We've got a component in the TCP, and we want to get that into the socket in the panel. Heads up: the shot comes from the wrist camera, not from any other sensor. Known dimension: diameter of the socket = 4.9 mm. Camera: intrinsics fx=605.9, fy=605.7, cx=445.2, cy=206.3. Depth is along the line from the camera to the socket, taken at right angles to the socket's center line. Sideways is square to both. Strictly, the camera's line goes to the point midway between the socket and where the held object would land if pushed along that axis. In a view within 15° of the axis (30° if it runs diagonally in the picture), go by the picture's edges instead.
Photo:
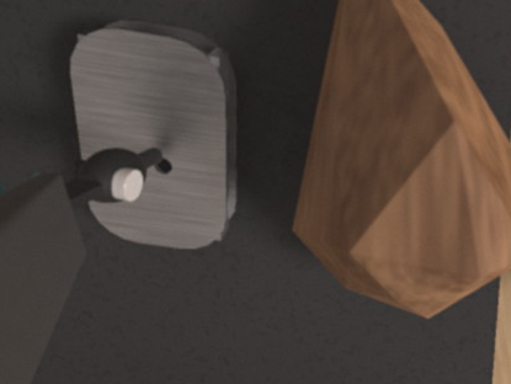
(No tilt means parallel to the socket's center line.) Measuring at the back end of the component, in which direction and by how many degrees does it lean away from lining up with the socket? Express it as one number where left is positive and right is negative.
+11°
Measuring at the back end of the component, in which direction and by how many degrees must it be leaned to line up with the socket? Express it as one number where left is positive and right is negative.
-11°
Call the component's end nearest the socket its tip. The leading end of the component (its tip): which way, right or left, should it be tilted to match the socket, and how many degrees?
Left, 11°
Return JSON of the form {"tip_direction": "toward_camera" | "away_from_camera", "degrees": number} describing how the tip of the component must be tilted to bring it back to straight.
{"tip_direction": "toward_camera", "degrees": 2}
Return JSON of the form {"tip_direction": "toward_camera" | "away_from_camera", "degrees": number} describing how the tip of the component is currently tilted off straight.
{"tip_direction": "away_from_camera", "degrees": 2}
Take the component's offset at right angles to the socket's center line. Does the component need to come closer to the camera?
No.
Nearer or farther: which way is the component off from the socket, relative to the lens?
Nearer
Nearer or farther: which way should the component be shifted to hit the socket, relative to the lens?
Farther
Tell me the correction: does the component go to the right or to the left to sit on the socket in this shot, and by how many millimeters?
To the right, 3.2 millimeters
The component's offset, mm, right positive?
-3.2 mm
